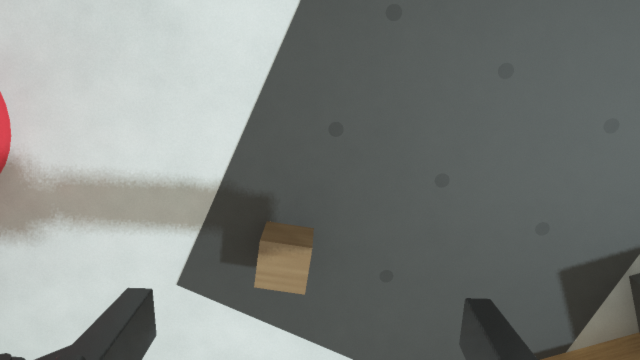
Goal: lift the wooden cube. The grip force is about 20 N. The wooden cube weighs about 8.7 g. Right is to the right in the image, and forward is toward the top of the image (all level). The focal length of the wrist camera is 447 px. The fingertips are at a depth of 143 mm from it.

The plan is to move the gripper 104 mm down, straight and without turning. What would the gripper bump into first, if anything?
The table

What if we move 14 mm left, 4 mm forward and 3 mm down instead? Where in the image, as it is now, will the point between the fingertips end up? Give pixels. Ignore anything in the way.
(265, 300)

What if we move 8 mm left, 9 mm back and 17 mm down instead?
(286, 311)
